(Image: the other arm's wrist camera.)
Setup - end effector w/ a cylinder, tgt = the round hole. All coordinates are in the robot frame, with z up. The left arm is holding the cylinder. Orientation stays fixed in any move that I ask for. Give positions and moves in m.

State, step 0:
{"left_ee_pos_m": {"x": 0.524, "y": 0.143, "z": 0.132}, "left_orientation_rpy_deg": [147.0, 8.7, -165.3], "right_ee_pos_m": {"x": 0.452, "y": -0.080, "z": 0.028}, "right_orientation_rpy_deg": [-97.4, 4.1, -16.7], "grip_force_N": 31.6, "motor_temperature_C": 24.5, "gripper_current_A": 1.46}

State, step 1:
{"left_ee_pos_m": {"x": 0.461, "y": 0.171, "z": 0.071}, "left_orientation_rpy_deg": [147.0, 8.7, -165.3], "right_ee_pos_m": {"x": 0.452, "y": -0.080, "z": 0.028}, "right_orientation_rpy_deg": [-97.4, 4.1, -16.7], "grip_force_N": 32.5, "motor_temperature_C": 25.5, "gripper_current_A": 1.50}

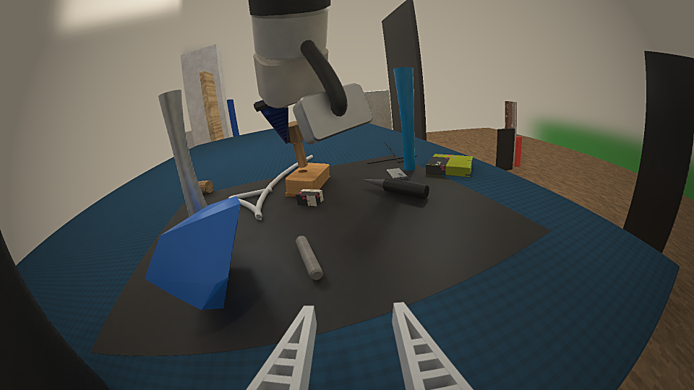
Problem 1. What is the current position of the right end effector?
{"x": 0.452, "y": -0.080, "z": 0.028}
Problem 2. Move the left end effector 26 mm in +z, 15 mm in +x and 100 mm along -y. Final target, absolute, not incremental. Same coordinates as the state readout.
{"x": 0.476, "y": 0.071, "z": 0.097}
